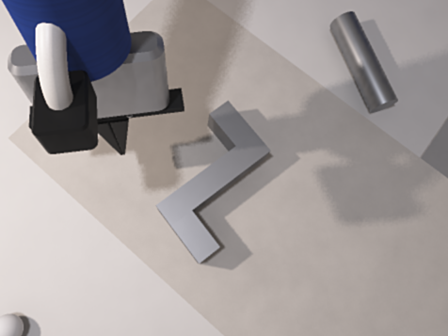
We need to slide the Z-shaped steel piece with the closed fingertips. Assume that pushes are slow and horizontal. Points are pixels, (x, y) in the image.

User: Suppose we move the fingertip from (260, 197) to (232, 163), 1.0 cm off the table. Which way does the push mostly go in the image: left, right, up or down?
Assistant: up

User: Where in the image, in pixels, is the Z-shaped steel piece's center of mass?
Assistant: (213, 181)

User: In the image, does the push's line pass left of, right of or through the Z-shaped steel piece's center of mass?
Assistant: Right of it

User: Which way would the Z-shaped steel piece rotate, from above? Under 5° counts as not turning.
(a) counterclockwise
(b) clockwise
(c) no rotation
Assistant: a
